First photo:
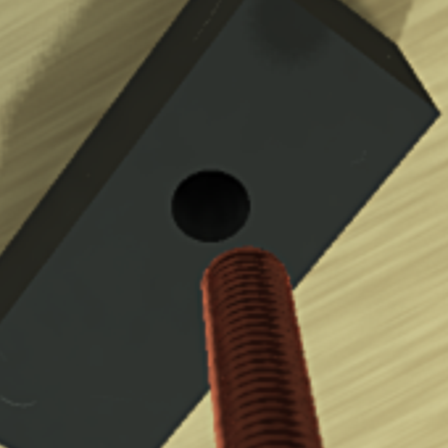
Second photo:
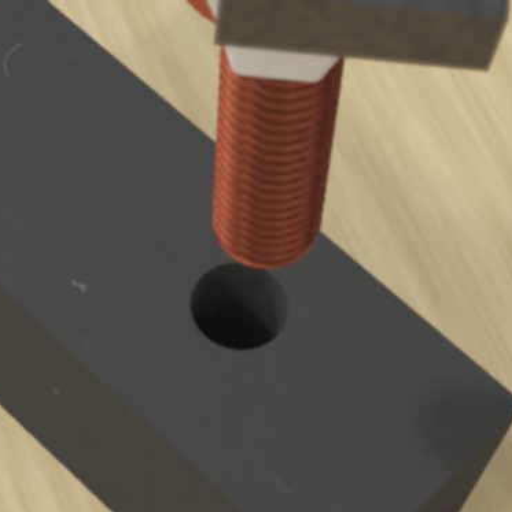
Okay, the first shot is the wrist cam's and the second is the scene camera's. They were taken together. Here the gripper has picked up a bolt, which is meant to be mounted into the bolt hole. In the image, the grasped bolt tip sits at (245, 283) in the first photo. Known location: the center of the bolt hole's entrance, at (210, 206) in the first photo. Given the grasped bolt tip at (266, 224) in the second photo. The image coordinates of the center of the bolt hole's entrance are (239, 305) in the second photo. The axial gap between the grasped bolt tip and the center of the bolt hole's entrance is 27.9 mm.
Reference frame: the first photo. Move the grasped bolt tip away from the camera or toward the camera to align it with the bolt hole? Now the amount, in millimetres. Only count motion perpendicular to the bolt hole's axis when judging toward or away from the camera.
away, 0.1 mm
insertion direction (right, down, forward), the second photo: [0.03, 0.43, 0.90]
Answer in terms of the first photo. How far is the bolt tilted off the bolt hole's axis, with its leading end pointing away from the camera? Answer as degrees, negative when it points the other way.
-4
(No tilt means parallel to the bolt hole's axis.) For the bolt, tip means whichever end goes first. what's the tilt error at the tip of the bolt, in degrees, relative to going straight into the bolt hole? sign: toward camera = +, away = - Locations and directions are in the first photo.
+4°
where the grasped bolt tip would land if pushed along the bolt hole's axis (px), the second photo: (240, 331)
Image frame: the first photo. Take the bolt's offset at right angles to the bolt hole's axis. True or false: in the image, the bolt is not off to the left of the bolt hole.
True
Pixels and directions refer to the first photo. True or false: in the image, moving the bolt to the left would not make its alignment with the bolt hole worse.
True
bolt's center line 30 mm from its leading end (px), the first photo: (264, 415)
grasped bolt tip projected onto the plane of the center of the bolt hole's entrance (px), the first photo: (233, 203)
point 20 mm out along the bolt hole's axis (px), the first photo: (216, 262)
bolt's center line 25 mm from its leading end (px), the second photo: (277, 103)
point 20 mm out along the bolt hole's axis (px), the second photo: (257, 229)
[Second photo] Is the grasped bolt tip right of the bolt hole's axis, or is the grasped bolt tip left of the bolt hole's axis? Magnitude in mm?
right, 0.8 mm
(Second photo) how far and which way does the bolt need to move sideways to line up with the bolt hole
0.8 mm left
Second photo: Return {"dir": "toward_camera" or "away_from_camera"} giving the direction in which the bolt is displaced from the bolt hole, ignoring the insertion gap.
{"dir": "toward_camera"}
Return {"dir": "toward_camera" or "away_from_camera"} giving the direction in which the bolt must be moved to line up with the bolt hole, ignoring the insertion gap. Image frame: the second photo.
{"dir": "away_from_camera"}
